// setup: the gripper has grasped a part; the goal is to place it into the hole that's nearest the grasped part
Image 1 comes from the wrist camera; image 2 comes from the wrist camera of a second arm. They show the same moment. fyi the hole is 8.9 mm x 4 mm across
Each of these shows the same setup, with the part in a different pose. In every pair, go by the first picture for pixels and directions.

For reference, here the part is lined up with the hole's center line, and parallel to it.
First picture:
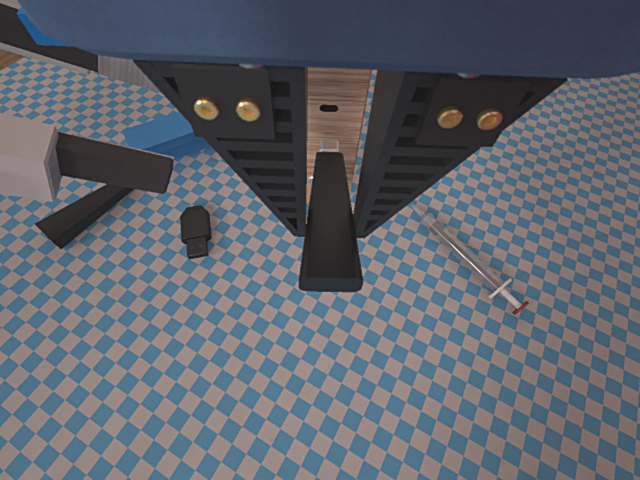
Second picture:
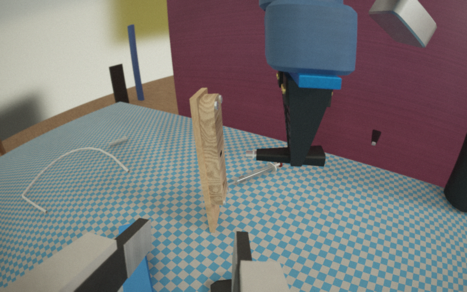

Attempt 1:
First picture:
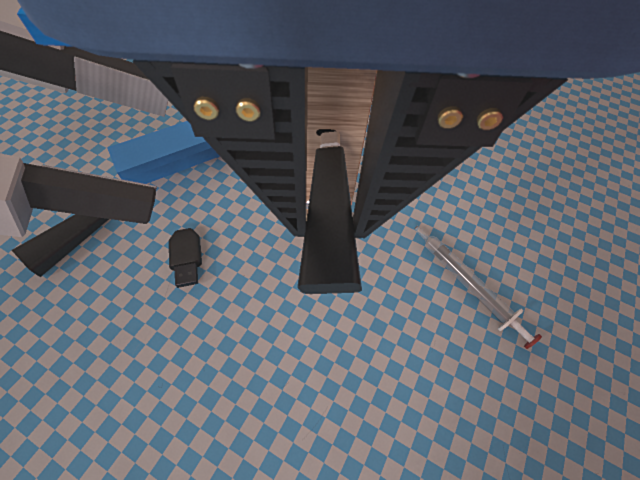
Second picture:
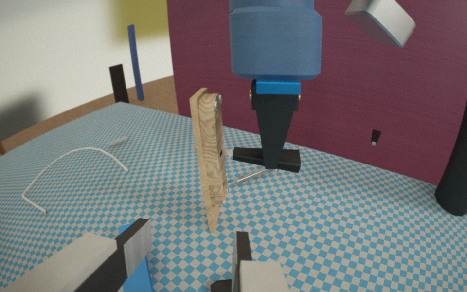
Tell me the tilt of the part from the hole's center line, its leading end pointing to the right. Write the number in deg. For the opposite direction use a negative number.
+1
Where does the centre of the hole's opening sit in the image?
[326, 132]

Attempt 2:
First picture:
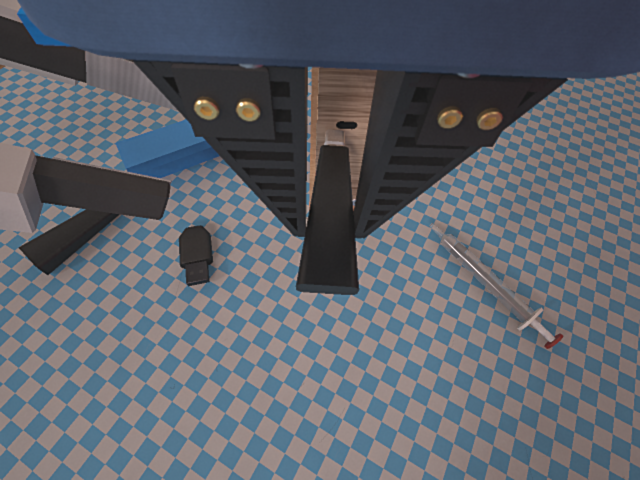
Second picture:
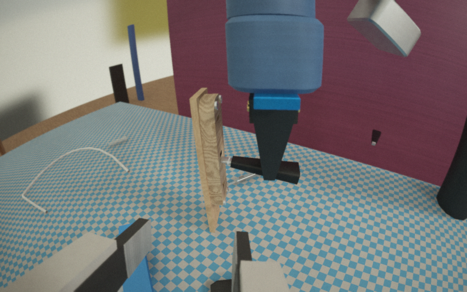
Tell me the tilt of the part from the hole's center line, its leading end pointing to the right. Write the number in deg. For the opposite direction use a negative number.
+4
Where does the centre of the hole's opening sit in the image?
[346, 125]

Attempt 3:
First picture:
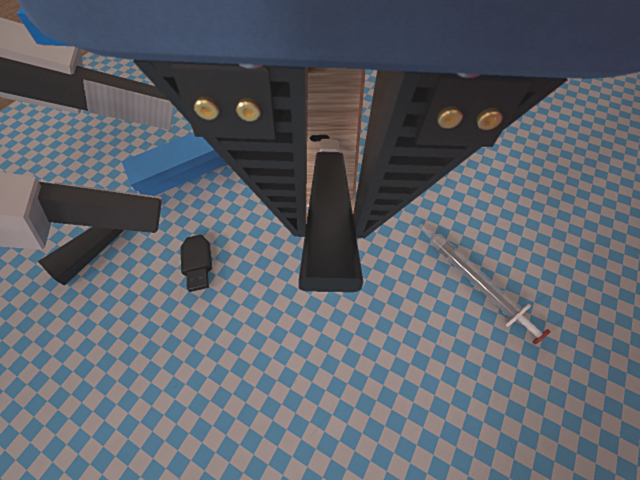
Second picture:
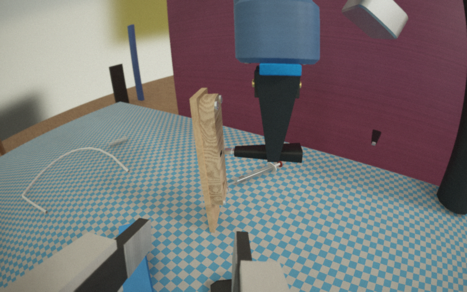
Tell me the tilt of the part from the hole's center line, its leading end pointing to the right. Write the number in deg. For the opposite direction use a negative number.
0
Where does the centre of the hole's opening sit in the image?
[319, 138]

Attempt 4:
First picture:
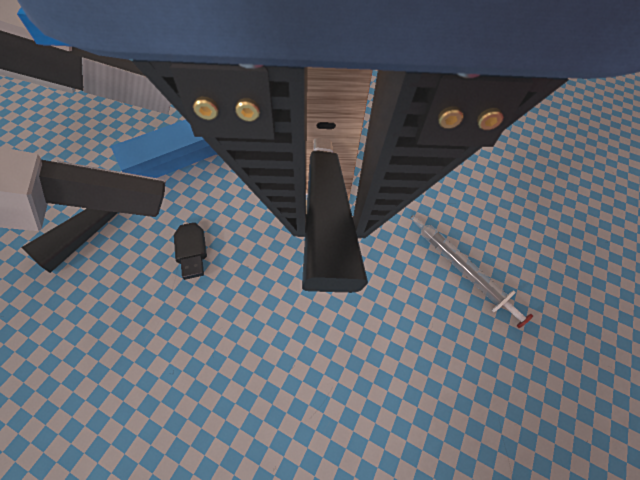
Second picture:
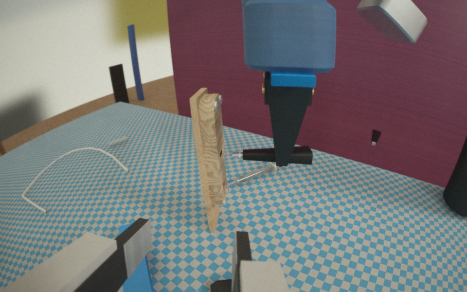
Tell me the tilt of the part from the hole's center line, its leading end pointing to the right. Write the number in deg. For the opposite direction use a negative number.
-2
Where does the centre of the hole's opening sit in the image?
[326, 125]

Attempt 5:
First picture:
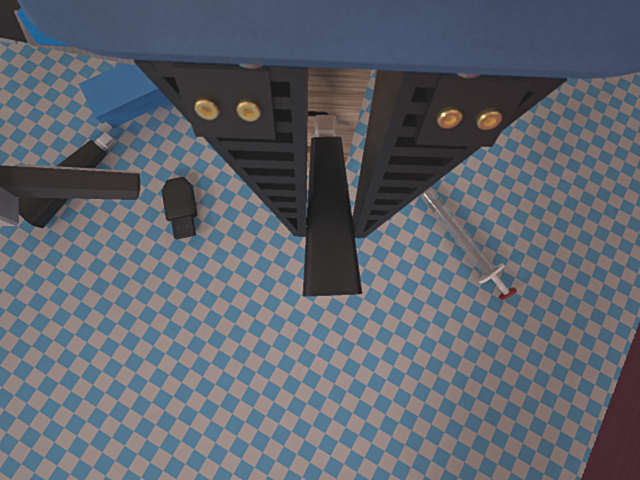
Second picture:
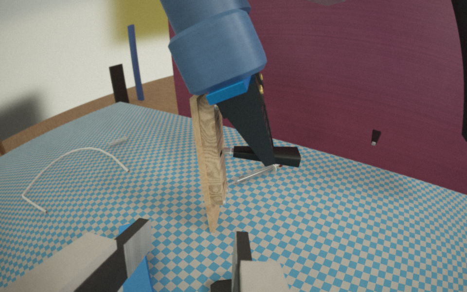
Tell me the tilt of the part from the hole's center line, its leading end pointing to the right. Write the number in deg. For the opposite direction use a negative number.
-3
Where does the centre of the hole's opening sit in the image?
[316, 114]
